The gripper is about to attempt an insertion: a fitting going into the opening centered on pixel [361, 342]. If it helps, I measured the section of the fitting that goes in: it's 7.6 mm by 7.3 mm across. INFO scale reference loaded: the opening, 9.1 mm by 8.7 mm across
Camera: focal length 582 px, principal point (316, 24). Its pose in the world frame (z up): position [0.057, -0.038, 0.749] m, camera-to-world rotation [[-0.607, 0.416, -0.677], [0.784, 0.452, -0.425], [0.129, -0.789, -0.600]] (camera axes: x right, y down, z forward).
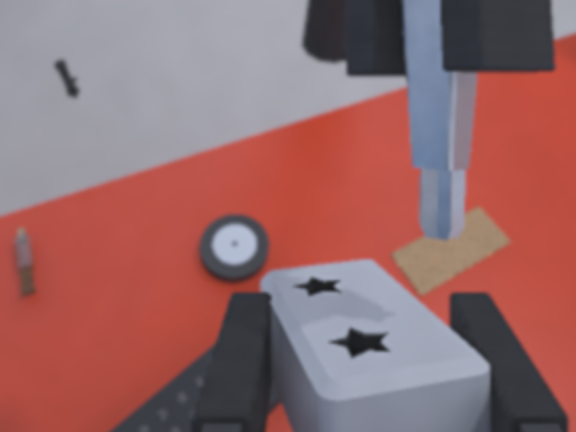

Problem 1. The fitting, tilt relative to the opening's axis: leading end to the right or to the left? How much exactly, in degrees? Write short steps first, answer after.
Leading end at (439, 236)
20 mm back along its center line: (441, 115)
If it were straight, that would be at (435, 115)
The difference has a component of 5.9 px to the right
At about 6.0 px/mm, that's 5.9 / 6.0 = 1.0 mm
Its tail end leans asin(1.0 / 20) = 3° that way, so its leading end points to the left
Answer: left, 3 degrees
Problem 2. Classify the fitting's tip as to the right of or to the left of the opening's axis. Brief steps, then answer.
Leading end at (439, 236), opening at (361, 342)
Gap along the axis ≈ 14.9 mm
Pushed straight in, it lands at (442, 328)
Its miss has a component of 81.5 px to the right
Scale that way ≈ 6.27 px/mm
Offset = 81.5 / 6.27 = 13.0 mm
Answer: right
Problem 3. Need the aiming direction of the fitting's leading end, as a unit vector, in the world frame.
[0.52, 0.47, -0.71]
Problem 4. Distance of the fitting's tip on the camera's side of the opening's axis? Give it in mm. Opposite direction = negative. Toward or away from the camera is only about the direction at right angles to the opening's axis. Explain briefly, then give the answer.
Leading end at (439, 236), opening at (361, 342)
Gap along the axis ≈ 14.9 mm
Pushed straight in, it lands at (442, 328)
Its miss has a component of 16.8 px further from the camera
Scale that way ≈ 2.88 px/mm
Offset = 16.8 / 2.88 = 5.8 mm
Answer: -5.8
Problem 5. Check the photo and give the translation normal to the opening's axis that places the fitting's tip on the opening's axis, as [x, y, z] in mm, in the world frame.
[11.0, -9.0, 0.6]
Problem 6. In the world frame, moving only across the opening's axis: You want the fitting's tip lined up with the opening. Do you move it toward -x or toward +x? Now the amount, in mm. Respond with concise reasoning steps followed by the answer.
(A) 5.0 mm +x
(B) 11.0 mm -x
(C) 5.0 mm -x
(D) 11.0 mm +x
Move to the right ≈ -13.0 mm, along [-0.52, 0.82, 0.23]
Move further from the camera ≈ -5.8 mm, along [-0.73, -0.29, -0.63]
x: -13.0 × -0.52 + -5.8 × -0.73 = 11.0 mm
Answer: D
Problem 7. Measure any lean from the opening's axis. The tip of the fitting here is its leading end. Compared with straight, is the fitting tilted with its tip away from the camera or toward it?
It's tilted with its tip toward the camera.
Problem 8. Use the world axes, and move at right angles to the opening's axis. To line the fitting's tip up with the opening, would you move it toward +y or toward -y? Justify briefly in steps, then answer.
Move to the right ≈ -13.0 mm, along [-0.52, 0.82, 0.23]
Move further from the camera ≈ -5.8 mm, along [-0.73, -0.29, -0.63]
y: -13.0 × 0.82 + -5.8 × -0.29 = -9.0 mm
Answer: -y
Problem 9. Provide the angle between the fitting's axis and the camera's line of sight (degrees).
78 degrees
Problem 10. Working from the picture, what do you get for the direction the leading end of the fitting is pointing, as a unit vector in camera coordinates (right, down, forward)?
[-0.04, 0.99, -0.13]
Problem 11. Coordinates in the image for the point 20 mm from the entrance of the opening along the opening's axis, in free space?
(358, 213)
